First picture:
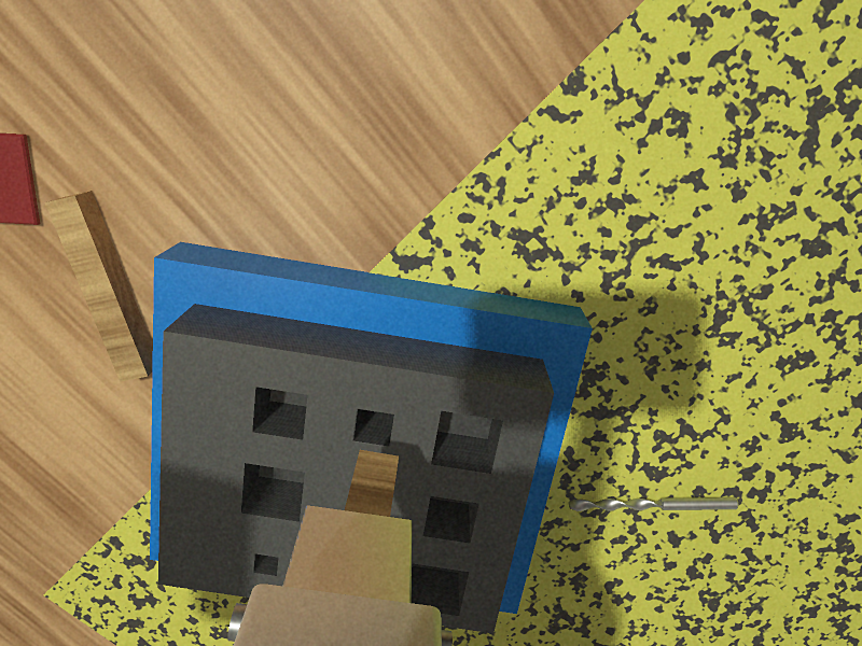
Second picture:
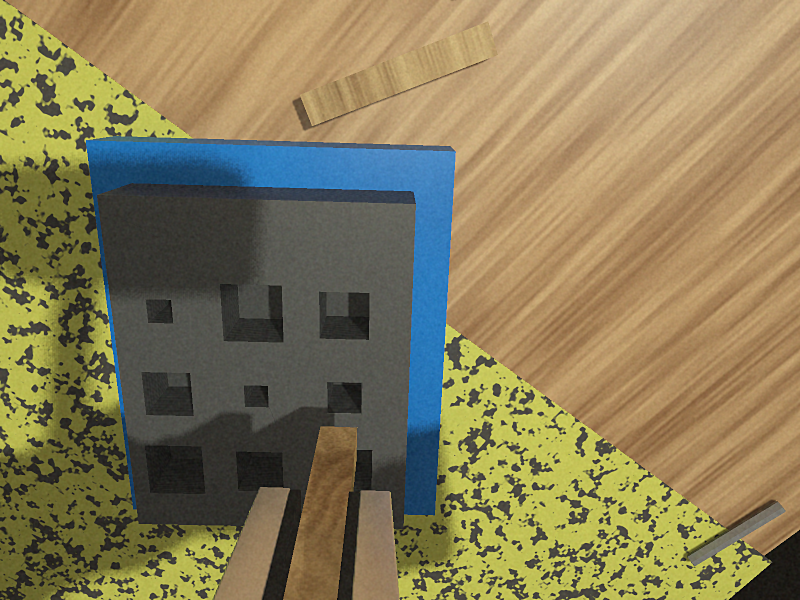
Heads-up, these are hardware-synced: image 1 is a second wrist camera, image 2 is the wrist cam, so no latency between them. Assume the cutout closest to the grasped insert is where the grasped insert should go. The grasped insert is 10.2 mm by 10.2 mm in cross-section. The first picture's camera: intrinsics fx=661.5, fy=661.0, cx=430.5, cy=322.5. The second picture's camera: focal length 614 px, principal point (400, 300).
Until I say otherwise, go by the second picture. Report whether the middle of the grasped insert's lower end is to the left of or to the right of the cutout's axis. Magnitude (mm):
Right, 0.5 mm
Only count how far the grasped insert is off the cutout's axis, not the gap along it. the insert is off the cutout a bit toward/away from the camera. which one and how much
away, 3.0 mm
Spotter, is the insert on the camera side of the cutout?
No
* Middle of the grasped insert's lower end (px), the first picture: (376, 469)
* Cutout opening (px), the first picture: (373, 428)
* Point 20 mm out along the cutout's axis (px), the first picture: (365, 466)
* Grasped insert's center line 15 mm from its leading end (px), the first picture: (369, 504)
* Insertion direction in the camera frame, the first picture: [0.03, -0.35, 0.94]
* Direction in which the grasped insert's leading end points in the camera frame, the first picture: [0.03, -0.34, 0.94]
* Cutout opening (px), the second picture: (344, 398)
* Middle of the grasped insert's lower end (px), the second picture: (338, 442)
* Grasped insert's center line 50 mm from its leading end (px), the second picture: (318, 573)
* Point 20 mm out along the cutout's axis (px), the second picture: (338, 431)
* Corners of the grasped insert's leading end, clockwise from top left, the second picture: (320, 426), (357, 427), (356, 459), (320, 458)
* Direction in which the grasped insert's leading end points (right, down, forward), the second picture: [-0.01, -0.31, 0.95]
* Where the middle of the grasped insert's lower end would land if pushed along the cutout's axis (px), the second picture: (344, 407)
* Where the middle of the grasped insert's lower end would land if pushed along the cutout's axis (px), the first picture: (384, 429)
